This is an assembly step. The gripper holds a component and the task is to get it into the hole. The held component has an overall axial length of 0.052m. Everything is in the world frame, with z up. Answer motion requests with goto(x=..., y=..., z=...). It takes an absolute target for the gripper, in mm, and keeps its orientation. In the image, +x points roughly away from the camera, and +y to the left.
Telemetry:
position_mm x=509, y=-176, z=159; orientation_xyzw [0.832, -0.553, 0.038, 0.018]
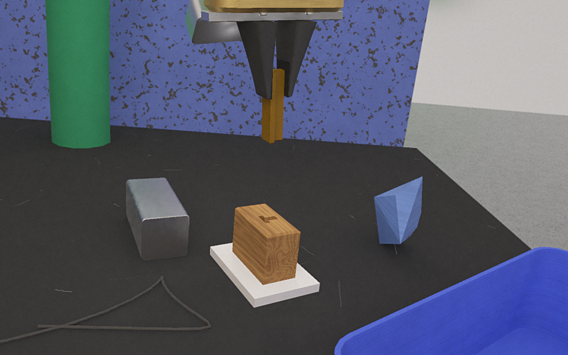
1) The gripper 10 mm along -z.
goto(x=509, y=-176, z=149)
